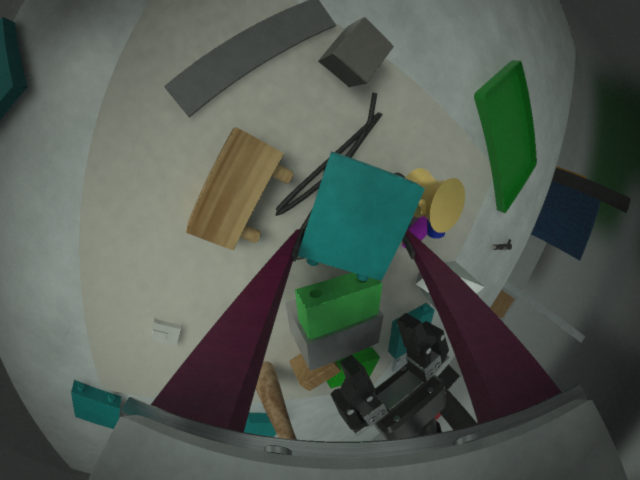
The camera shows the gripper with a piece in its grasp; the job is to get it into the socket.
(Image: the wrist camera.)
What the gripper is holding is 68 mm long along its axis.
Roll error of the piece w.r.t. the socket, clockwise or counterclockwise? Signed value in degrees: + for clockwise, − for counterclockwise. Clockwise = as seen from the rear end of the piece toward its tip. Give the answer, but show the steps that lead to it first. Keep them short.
Across its tip, its midline runs from [306, 261] to [367, 279]
Matched to the socket, that would run from [308, 270] to [362, 270]
So it's rolled about 28° clockwise
Answer: 28
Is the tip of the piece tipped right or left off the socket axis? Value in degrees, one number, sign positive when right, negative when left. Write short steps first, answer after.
Tip at [337, 270]
50 mm back along its center line: [366, 197]
If it were straight, that would be at [336, 194]
The difference has a component of 30.0 px right
At about 1.81 px/mm, that's 30.0 / 1.81 = 16.6 mm
Its rear end leans asin(16.6 / 50) = 19° that way, so its tip points left
Answer: -19
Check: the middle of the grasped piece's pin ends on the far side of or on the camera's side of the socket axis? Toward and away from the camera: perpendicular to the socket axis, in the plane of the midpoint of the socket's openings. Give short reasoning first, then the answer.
Tip at [337, 270], socket at [339, 286]
Gap along the axis ≈ 11.1 mm
Pushed straight in, it lands at [337, 284]
Its miss has a component of 1.8 px away from the camera
Scale that way ≈ 0.93 px/mm
Offset = 1.8 / 0.93 = 1.9 mm
Answer: far side
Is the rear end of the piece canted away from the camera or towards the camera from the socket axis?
away
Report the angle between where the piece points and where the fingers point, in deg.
91
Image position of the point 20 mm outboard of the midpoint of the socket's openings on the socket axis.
[339, 260]
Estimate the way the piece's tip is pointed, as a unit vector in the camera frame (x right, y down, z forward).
[-0.30, 0.86, 0.41]
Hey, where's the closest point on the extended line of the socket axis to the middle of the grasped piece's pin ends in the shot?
[339, 272]
